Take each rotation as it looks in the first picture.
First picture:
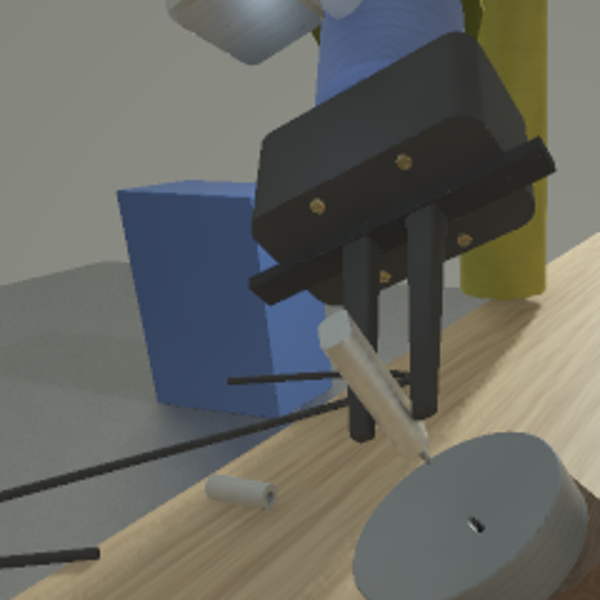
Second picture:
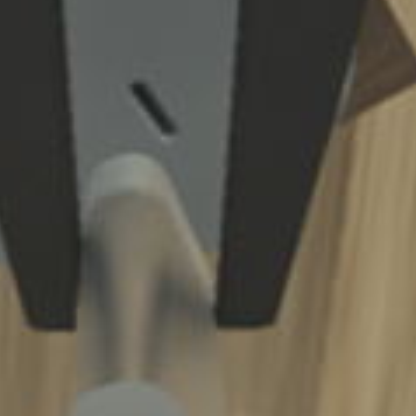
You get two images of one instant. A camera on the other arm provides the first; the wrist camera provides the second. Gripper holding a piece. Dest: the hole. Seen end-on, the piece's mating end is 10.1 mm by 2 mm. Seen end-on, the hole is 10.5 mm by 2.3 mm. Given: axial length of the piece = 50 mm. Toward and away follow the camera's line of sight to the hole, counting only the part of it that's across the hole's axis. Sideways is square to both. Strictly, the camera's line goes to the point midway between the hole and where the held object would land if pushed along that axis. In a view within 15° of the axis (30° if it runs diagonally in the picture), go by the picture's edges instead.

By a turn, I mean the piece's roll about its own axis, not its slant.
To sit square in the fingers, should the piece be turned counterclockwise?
No
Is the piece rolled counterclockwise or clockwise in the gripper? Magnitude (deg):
22° counterclockwise
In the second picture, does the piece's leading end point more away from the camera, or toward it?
Away
